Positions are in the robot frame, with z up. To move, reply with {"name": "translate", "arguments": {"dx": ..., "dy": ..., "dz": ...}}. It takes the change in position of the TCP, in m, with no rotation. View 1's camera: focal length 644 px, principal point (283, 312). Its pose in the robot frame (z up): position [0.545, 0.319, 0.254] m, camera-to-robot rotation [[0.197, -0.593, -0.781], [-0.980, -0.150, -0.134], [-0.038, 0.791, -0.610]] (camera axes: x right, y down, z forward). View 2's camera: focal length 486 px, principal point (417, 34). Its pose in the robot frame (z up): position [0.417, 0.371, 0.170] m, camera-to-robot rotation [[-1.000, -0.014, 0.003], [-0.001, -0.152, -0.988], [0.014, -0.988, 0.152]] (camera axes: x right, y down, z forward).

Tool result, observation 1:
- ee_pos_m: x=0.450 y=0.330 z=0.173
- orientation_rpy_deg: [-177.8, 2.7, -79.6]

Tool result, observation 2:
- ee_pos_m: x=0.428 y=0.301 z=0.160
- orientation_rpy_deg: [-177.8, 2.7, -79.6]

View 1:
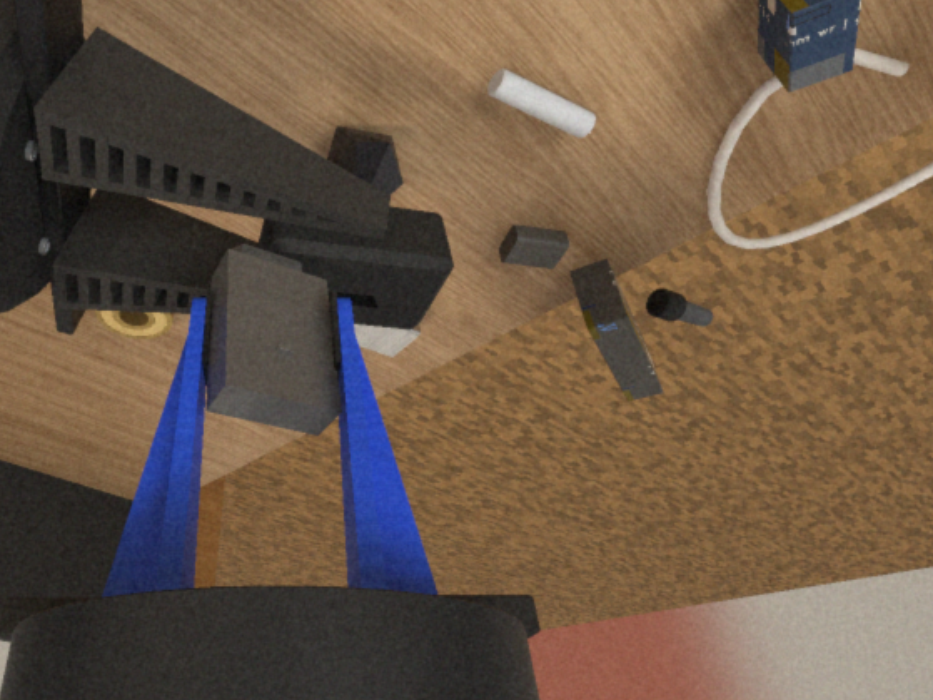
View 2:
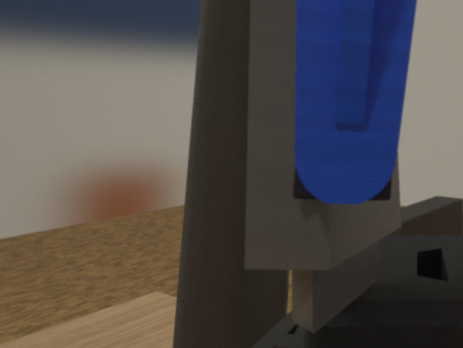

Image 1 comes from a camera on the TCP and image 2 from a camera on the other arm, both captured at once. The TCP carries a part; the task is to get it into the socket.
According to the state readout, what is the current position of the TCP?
x=0.428 y=0.301 z=0.160

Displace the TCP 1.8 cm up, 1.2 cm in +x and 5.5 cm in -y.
{"name": "translate", "arguments": {"dx": 0.012, "dy": -0.055, "dz": 0.018}}

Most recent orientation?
[-177.8, 2.7, -79.6]
